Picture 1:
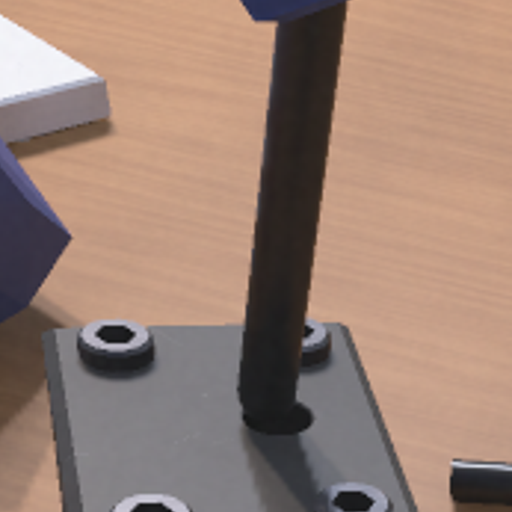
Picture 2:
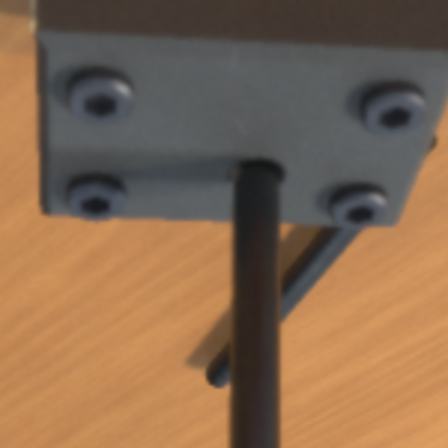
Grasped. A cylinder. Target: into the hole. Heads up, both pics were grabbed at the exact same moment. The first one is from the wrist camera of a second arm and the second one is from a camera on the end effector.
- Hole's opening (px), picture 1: (277, 416)
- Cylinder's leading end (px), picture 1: (263, 416)
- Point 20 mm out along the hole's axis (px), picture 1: (273, 181)
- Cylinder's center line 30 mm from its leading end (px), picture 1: (307, 56)
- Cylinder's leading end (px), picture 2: (256, 170)
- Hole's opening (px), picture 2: (257, 176)
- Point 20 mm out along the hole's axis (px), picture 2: (270, 359)
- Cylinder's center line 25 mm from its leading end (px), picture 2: (254, 419)
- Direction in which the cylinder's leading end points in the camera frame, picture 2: [0.02, -0.91, 0.42]
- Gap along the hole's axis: 0 mm
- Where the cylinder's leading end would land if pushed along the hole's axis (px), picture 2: (256, 169)
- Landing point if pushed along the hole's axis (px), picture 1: (263, 418)
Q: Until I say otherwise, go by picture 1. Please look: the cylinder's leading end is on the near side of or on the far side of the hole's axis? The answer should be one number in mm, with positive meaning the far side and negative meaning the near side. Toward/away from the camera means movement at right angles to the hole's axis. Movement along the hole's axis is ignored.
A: 0
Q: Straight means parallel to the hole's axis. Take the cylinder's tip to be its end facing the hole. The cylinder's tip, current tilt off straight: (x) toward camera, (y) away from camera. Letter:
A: y
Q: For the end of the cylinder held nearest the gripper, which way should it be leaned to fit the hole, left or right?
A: left
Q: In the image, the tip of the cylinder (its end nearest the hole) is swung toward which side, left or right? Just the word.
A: left
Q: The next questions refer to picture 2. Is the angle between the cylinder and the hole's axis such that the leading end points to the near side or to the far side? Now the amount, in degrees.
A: Near side, 5.7 degrees
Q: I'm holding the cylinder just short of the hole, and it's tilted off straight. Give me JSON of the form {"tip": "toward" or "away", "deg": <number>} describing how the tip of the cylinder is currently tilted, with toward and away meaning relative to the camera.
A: {"tip": "toward", "deg": 5.7}
